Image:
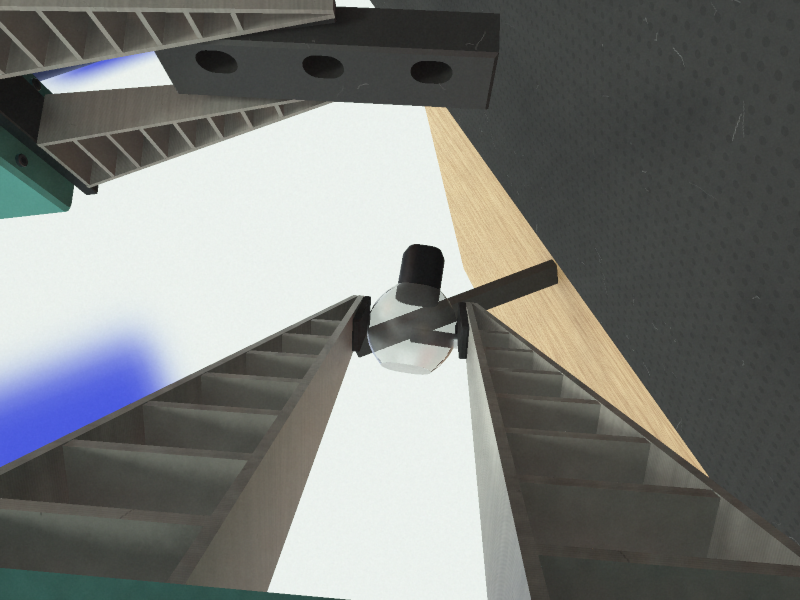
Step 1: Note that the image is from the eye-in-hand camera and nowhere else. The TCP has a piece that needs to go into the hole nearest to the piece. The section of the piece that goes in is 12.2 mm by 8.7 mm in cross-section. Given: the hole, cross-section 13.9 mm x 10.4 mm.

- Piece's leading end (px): [425, 250]
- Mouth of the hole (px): [431, 72]
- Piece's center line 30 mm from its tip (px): [408, 349]
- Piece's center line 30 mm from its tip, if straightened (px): [418, 350]
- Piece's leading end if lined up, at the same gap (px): [418, 251]
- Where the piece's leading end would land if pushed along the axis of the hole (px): [437, 69]
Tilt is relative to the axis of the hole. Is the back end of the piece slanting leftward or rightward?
It slants leftward.
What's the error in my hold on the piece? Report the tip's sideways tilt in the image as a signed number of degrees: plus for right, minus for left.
5°
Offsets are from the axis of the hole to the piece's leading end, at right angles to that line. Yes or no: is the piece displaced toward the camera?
Yes
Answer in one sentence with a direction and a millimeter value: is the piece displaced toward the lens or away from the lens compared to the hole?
It is displaced 1 mm toward the lens.
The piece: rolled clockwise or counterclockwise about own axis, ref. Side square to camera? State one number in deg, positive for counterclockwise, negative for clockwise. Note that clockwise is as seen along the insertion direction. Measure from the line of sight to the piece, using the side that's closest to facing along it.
3
